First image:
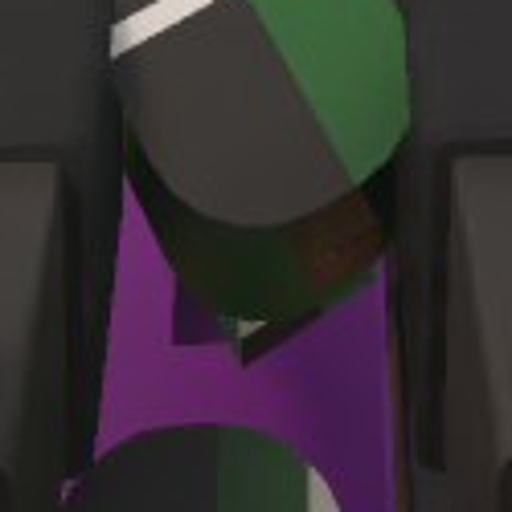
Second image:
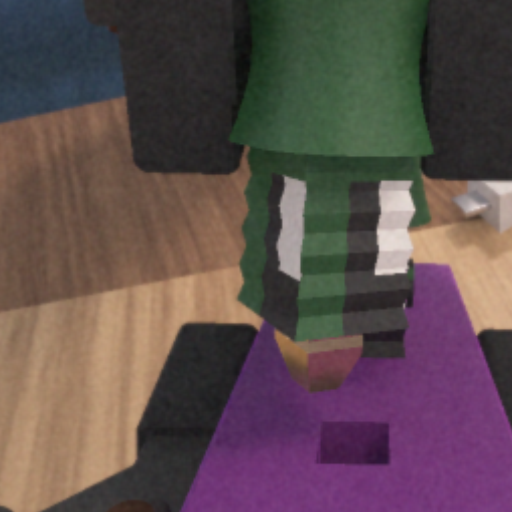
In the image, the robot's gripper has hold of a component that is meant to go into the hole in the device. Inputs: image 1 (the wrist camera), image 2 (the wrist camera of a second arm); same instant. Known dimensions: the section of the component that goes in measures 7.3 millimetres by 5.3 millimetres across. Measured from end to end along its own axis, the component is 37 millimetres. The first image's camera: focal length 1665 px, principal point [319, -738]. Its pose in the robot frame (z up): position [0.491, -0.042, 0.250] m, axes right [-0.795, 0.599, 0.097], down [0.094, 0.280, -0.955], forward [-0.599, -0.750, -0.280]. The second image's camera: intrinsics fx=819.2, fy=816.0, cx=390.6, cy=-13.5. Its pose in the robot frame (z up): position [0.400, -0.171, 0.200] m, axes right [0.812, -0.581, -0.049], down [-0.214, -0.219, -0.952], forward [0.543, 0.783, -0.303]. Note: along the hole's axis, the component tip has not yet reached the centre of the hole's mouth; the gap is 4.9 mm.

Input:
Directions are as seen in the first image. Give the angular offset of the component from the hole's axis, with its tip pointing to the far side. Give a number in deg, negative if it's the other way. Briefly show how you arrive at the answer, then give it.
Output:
If it were straight, the component would be seen about 19° from end-on
It's seen about 18° from end-on
Its rear end leans 19 - 18 = 1° to the near side, so its tip points to the far side
Answer: 1

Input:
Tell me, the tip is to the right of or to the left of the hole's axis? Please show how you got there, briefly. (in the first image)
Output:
Tip at [264, 260], hole at [215, 282]
Gap along the axis ≈ 4.9 mm
Pushed straight in, it lands at [263, 285]
Its miss has a component of 48.3 px right
Scale that way ≈ 13.05 px/mm
Offset = 48.3 / 13.05 = 3.7 mm
Answer: right

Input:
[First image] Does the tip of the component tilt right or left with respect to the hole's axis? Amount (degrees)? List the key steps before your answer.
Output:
Tip at [264, 260]
30 mm back along its center line: [255, 91]
If it were straight, that would be at [266, 78]
The difference has a component of 11.5 px left
At about 15.82 px/mm, that's 11.5 / 15.82 = 0.7 mm
Its rear end leans asin(0.7 / 30) = 1° that way, so its tip points right
Answer: 1° right

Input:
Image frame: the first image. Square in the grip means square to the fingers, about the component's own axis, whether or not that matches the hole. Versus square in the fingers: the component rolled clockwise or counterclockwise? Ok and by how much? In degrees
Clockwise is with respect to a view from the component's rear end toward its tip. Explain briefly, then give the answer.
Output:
Across its tip, its midline runs from [247, 271] to [280, 249]
Square in the fingers, that would run from [244, 260] to [283, 259]
So it's rolled about 29° counterclockwise
Answer: 29° counterclockwise

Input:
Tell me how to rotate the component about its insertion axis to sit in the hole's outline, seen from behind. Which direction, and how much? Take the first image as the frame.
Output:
Clockwise, 29 degrees

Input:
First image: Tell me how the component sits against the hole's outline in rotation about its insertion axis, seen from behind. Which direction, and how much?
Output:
Counterclockwise, 29 degrees

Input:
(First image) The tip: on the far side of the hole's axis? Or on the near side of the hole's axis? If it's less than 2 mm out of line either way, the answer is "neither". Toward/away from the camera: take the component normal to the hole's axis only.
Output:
neither

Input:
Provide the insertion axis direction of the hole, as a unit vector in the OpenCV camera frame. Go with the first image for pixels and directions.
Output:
[-0.03, 0.77, 0.64]

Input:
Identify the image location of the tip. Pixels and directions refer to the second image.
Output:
[315, 383]

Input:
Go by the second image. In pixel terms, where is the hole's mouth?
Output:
[354, 441]

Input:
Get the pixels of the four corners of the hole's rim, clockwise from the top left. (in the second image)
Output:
[321, 421], [388, 422], [390, 465], [315, 463]

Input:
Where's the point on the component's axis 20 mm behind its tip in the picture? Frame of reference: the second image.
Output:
[328, 160]

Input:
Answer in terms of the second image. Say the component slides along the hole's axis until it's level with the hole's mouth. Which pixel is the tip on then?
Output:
[313, 439]
